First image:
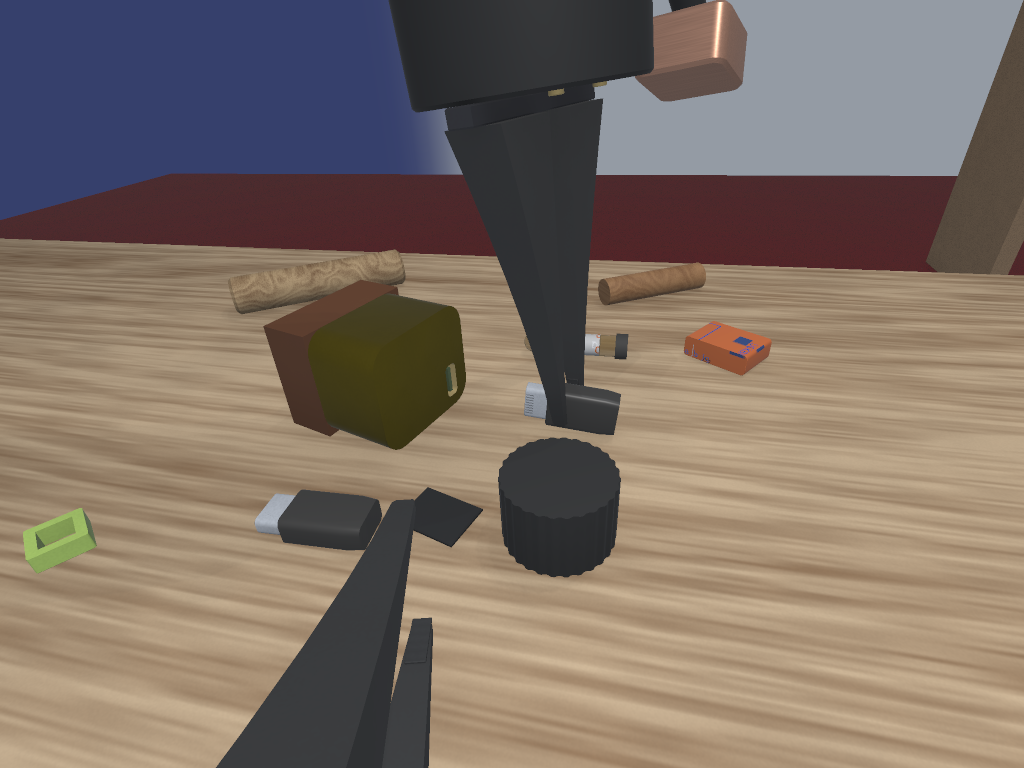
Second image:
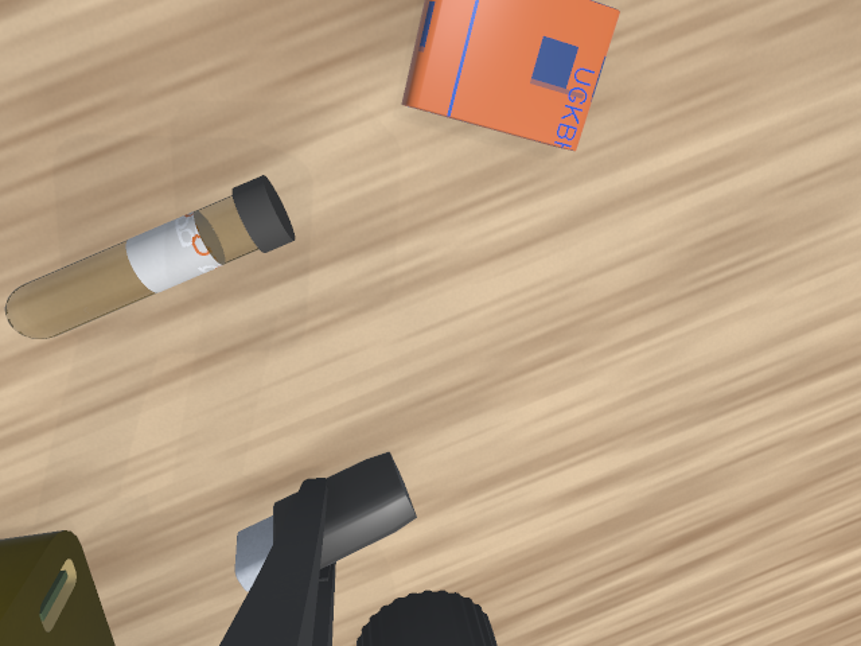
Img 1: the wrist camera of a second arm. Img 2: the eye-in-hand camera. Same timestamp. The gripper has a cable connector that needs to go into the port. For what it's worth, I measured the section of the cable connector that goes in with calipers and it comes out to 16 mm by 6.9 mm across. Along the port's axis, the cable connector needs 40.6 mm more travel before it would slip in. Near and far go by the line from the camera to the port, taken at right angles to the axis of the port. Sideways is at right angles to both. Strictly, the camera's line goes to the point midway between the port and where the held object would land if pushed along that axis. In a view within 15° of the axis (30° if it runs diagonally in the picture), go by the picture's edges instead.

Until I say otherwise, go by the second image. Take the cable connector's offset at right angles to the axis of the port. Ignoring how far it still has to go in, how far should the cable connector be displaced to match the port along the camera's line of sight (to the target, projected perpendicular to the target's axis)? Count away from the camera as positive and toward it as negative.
+0.8 mm
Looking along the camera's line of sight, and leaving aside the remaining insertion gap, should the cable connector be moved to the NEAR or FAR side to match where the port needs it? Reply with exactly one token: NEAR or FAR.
FAR
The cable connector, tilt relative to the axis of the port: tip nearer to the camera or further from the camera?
further
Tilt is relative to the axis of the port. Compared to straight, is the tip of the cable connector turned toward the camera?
No
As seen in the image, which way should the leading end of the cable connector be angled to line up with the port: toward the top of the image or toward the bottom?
top
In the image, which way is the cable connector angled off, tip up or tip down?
Tip down
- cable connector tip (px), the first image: [526, 398]
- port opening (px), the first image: [451, 379]
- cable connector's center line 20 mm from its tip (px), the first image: [569, 406]
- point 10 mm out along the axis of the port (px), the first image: [468, 384]
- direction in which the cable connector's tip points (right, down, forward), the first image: [-0.97, -0.17, 0.15]
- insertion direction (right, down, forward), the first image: [-0.87, -0.24, 0.44]
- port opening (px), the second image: [59, 593]
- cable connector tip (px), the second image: [242, 560]
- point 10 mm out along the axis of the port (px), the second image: [105, 586]
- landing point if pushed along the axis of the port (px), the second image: [57, 589]
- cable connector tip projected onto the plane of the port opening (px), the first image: [453, 378]
